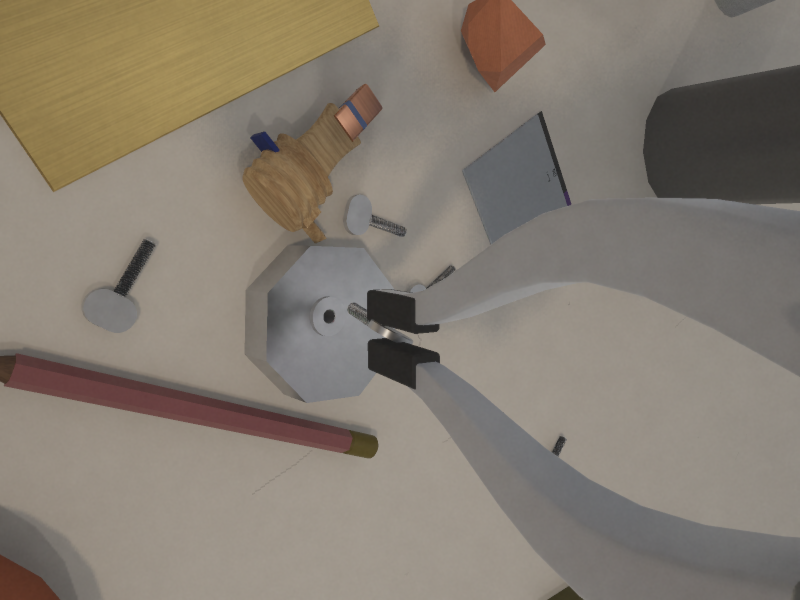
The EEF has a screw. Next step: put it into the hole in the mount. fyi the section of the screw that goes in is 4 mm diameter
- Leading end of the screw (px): [352, 308]
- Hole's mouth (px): [329, 316]
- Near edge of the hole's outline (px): [324, 315]
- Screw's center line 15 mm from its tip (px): [377, 324]
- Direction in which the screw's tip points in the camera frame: [-0.55, -0.31, 0.78]
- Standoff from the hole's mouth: 11.0 mm
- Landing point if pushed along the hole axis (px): [332, 305]

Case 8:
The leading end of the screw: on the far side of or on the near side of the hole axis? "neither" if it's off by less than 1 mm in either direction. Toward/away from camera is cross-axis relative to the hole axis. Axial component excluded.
neither

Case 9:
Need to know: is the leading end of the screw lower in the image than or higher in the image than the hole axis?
Higher

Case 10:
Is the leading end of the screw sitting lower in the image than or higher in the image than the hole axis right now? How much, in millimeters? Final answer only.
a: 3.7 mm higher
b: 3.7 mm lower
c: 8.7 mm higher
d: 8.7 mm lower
a

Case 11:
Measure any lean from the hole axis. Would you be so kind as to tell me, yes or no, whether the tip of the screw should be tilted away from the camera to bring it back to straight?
No

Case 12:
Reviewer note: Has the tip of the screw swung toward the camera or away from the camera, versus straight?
The tip has swung 3° away from the camera.

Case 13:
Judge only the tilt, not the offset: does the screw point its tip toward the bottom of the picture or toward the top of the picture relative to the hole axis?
Up

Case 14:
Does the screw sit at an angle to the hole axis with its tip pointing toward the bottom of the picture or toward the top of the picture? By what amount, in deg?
Up, 14 degrees
